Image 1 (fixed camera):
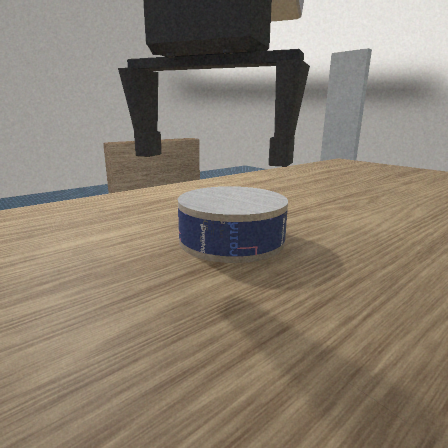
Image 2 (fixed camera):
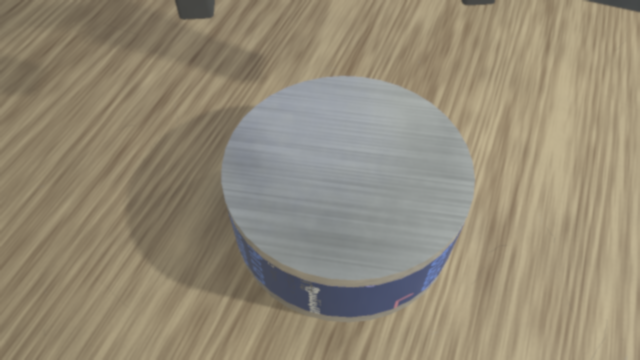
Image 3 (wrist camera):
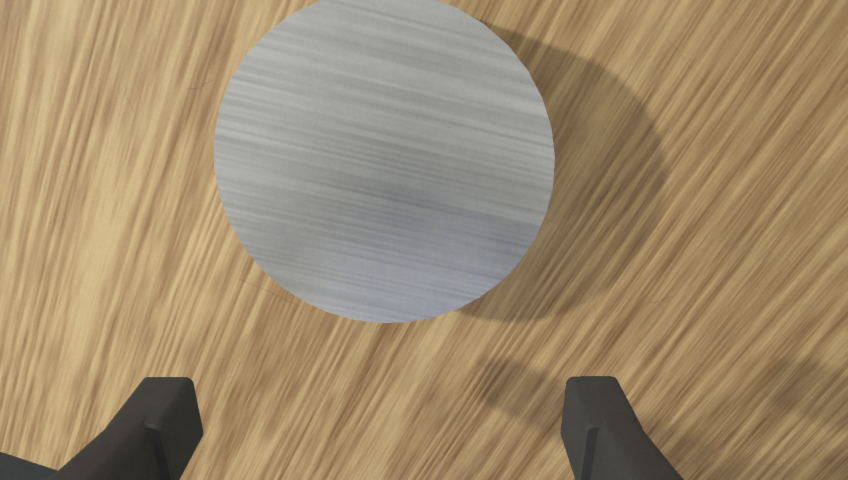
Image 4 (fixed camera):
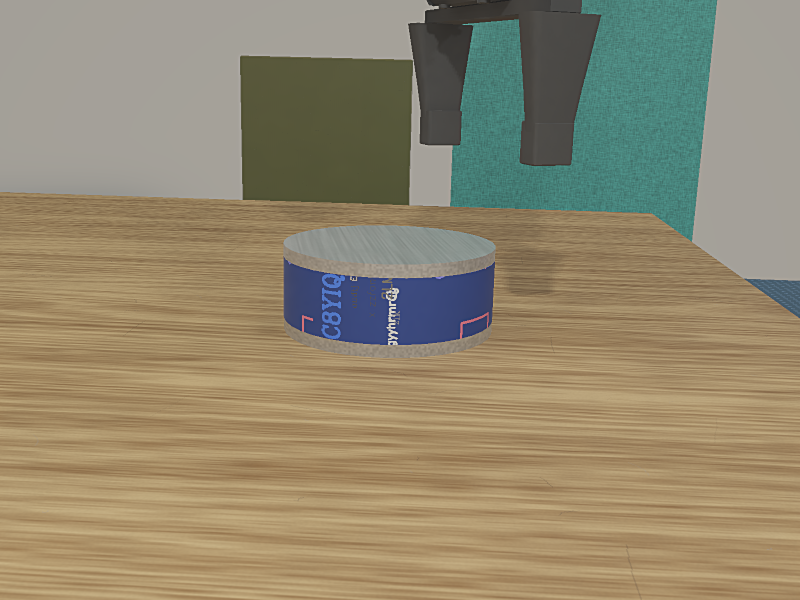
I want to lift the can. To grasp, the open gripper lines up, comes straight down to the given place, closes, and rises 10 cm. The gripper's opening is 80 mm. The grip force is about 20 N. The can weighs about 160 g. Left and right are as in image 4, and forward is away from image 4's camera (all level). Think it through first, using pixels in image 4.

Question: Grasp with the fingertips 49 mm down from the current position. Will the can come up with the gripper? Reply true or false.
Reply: Open fingertips: (441, 252) and (529, 291)
Their height above the table: 21 mm
Way in: clear.
The fingers overlap it by 14 mm from their tips.
They only catch its edge, so the first finger pushes it aside.
Answer: false
